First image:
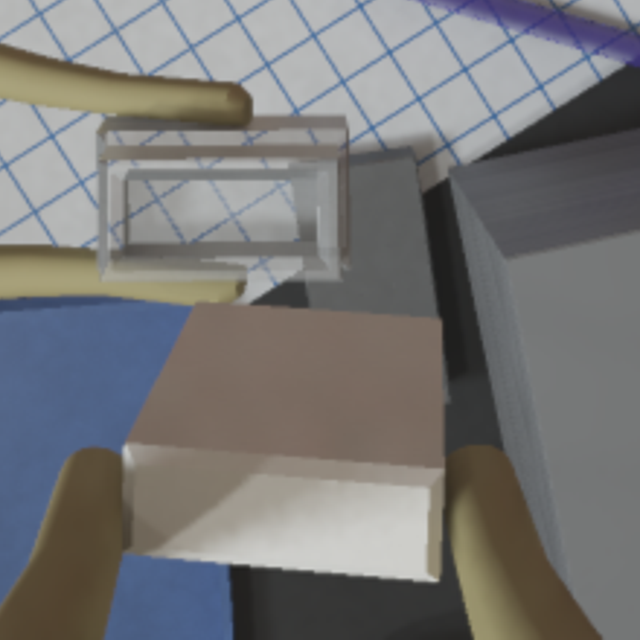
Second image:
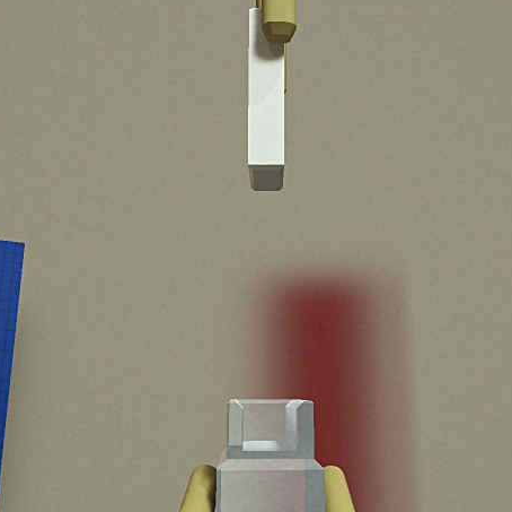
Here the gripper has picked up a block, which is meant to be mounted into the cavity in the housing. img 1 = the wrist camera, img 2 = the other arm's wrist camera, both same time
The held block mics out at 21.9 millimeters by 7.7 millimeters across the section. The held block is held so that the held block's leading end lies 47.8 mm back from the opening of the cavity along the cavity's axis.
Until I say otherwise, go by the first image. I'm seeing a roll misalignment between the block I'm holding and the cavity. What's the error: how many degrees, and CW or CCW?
3° CW
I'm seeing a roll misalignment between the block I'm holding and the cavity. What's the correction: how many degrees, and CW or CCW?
3° CCW
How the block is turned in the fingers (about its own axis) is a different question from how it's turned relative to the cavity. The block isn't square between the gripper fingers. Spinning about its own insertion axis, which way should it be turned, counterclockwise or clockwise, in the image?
counterclockwise
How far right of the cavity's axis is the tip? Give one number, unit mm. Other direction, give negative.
10.5
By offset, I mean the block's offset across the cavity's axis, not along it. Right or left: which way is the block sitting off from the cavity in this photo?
right
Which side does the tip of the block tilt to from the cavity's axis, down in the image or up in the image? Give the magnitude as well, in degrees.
0°
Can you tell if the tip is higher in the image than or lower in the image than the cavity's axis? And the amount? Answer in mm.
0.2 mm lower
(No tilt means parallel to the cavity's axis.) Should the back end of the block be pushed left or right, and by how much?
Right, 5°
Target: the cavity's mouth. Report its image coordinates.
(220, 220)
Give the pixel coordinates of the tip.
(317, 348)
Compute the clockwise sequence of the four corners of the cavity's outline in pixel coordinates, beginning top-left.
(121, 183), (317, 181), (318, 258), (122, 259)
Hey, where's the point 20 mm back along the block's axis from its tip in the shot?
(299, 429)
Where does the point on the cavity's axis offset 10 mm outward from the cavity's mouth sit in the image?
(216, 241)
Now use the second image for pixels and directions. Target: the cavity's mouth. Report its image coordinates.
(266, 400)
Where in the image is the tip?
(266, 181)
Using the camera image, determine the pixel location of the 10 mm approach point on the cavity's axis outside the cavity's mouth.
(266, 347)
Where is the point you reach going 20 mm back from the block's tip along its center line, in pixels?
(266, 96)
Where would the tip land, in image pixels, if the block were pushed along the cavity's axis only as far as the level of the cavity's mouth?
(266, 399)
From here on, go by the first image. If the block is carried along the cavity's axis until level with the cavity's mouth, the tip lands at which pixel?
(307, 223)
